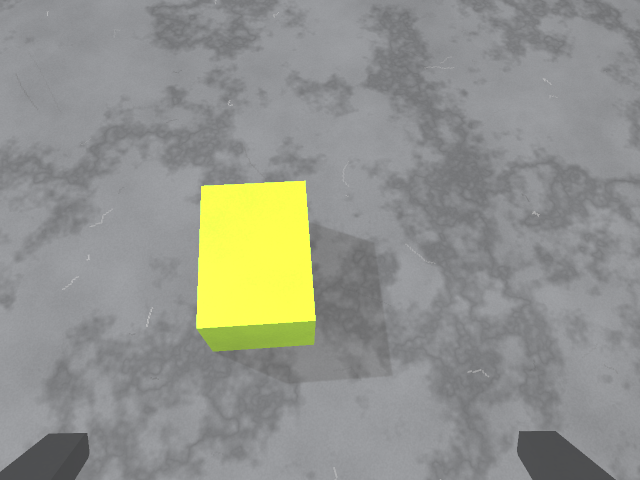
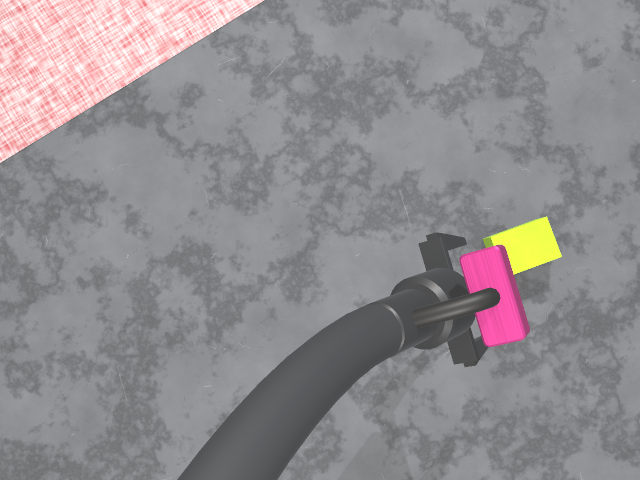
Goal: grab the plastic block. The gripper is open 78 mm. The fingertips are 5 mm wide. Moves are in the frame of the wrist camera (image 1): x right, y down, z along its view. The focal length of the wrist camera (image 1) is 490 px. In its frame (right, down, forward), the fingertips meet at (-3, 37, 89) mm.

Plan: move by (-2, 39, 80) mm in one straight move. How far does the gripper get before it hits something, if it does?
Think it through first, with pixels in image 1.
Path of the gripper's tip: (305, 442) to (305, 459)
Height above the table: 106 mm to 17 mm
Nothing is in the way.
Answer: All the way
